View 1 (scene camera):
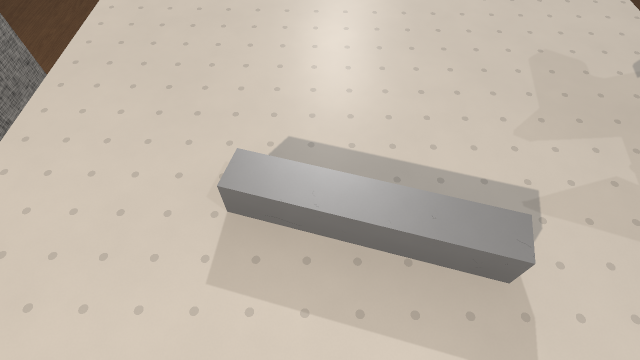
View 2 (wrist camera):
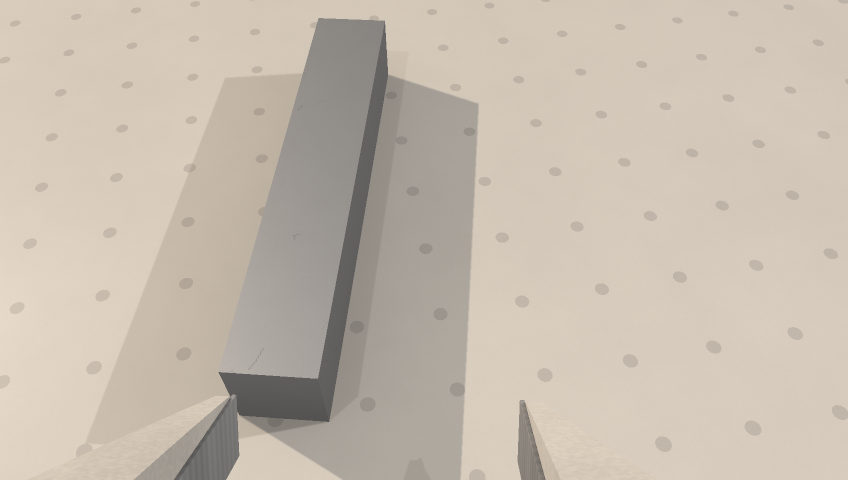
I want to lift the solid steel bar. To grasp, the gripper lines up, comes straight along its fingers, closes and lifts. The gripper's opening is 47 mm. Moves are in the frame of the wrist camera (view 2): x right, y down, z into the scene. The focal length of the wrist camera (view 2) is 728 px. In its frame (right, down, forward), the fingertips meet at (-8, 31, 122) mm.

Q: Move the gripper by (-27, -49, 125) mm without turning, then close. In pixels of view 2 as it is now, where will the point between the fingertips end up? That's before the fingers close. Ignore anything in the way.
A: (320, 188)

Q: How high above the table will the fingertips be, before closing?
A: 18 mm

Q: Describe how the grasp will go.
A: It's held firmly, and lifts cleanly.

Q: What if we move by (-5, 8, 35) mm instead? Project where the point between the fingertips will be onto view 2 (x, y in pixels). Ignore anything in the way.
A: (364, 425)

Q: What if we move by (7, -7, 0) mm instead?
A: (422, 388)

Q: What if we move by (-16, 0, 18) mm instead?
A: (298, 403)

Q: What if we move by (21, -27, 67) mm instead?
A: (476, 258)

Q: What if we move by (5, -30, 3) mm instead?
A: (409, 246)

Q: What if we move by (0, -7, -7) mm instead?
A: (374, 398)
